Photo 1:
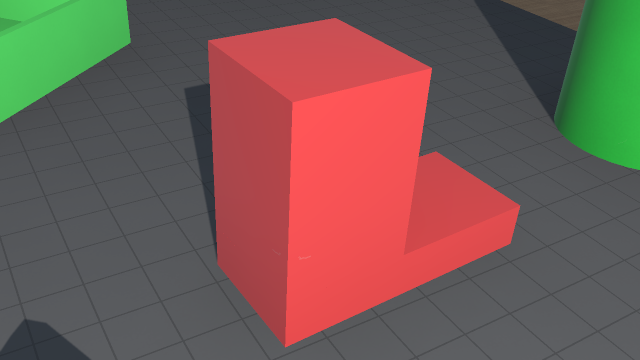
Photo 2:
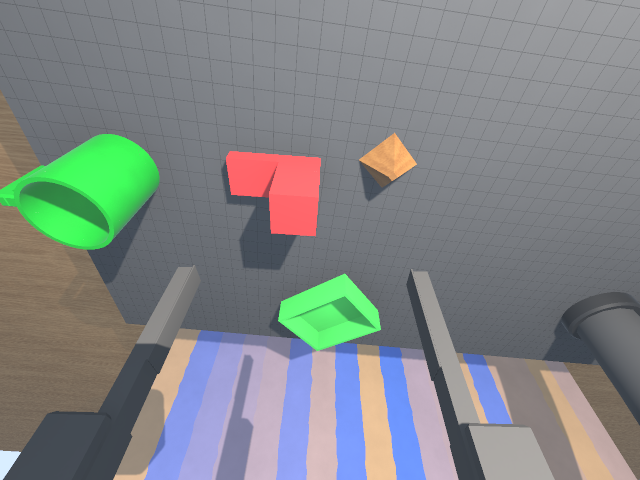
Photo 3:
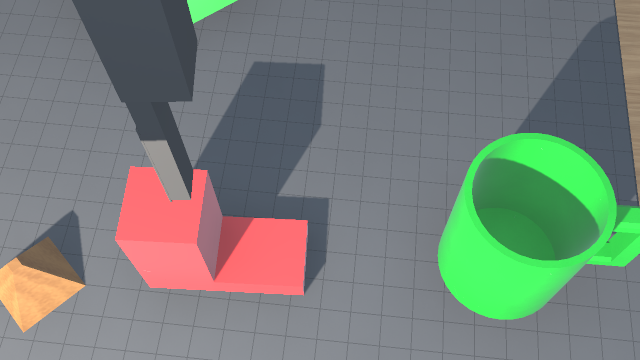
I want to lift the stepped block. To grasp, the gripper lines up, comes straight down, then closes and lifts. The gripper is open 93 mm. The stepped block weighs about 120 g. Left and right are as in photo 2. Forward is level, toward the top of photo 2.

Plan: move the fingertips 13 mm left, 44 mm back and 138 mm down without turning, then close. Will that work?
Yes.
